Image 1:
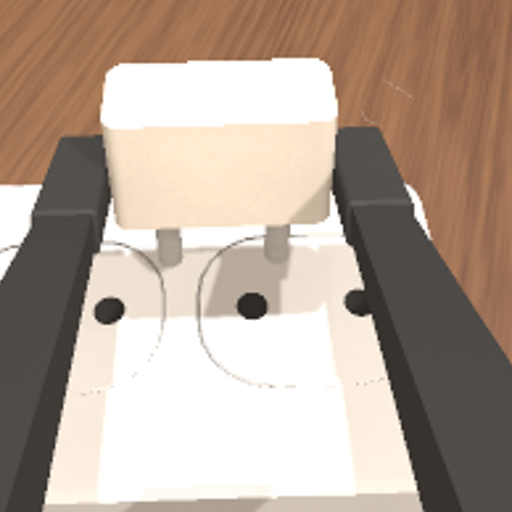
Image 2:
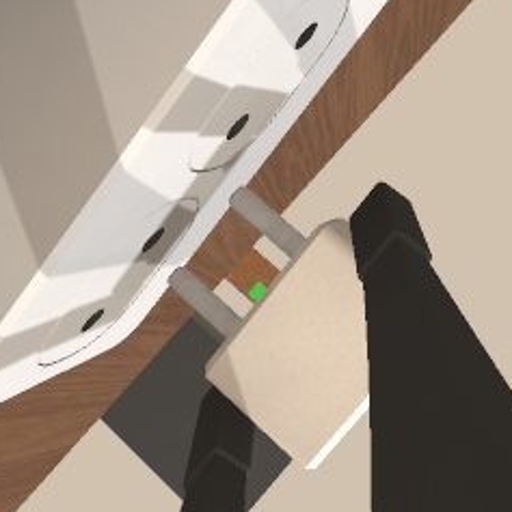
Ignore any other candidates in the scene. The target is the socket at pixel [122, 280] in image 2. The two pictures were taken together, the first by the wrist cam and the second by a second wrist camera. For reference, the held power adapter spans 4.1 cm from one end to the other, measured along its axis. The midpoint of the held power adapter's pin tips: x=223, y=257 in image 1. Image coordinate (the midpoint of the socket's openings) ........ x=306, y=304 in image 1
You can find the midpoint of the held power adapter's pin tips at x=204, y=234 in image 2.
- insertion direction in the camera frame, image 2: [-0.75, -0.63, 0.20]

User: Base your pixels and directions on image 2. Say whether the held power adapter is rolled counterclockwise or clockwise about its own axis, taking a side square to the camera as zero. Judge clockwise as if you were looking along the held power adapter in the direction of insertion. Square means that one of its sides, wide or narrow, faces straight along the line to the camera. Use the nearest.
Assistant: counterclockwise
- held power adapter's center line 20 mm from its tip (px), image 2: x=288, y=308

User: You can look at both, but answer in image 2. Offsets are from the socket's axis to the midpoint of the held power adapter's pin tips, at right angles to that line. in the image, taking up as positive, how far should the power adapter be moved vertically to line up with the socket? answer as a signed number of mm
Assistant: -15.8 mm

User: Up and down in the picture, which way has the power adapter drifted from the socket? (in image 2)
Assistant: Up

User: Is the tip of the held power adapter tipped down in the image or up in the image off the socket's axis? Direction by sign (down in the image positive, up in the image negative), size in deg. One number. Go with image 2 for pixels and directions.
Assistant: 0
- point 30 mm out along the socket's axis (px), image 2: x=247, y=397
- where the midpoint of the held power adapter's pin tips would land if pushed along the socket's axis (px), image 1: x=224, y=275
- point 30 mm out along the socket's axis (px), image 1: x=312, y=188
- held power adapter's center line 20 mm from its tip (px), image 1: x=221, y=181
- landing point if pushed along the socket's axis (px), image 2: x=184, y=215
